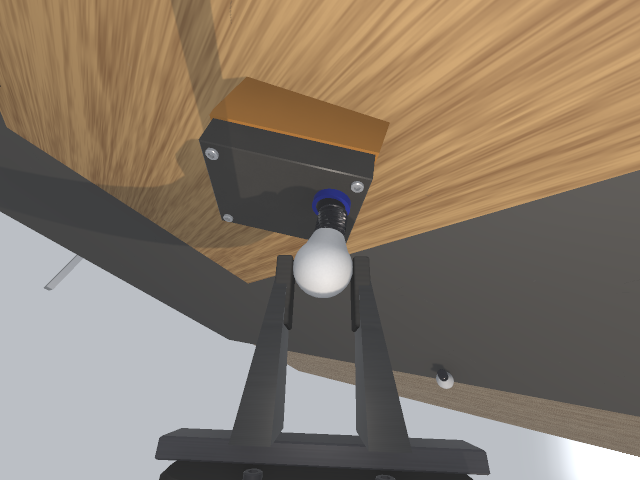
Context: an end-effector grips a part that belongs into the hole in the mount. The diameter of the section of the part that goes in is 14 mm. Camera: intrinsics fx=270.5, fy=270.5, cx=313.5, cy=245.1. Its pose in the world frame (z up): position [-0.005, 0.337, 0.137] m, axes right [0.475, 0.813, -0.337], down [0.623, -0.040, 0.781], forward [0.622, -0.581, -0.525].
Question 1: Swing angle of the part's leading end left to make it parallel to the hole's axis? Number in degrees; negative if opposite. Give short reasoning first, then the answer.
Leading end at (333, 213)
30 mm back along its center line: (322, 269)
If it were straight, that would be at (322, 269)
The difference has a component of 0.0 px right
At about 2.44 px/mm, that's 0.0 / 2.44 = 0.0 mm
Its tail end leans asin(0.0 / 30) = 0° that way
Final answer: 0
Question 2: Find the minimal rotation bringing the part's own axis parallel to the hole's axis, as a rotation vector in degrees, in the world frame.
[0, 0, 0]
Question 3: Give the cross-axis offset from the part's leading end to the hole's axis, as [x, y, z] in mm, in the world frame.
[2.6, -3.9, 0.2]
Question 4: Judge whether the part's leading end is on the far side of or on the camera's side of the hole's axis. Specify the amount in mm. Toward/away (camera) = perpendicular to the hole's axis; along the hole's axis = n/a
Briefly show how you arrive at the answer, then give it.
Leading end at (333, 213), hole at (330, 208)
Gap along the axis ≈ 6.3 mm
Pushed straight in, it lands at (335, 203)
Its miss has a component of 5.9 px towards the camera
Scale that way ≈ 1.36 px/mm
Offset = 5.9 / 1.36 = 4.3 mm
Final answer: camera's side, 4.3 mm
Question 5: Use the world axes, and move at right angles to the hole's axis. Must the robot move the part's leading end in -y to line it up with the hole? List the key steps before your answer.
Move right ≈ -1.8 mm, along [0.56, 0.81, -0.15]
Move away from the camera ≈ 4.4 mm, along [0.82, -0.57, -0.01]
y: -1.8 × 0.81 + 4.4 × -0.57 = -4.0 mm
Final answer: yes
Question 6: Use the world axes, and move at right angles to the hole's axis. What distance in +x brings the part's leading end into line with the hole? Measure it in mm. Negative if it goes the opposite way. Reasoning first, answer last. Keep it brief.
Move right ≈ -1.8 mm, along [0.56, 0.81, -0.15]
Move away from the camera ≈ 4.4 mm, along [0.82, -0.57, -0.01]
x: -1.8 × 0.56 + 4.4 × 0.82 = 2.6 mm
Final answer: 2.6
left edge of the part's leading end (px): (319, 210)
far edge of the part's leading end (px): (331, 221)
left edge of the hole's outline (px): (316, 205)
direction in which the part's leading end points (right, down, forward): [0.19, -0.83, 0.53]
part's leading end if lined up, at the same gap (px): (328, 218)
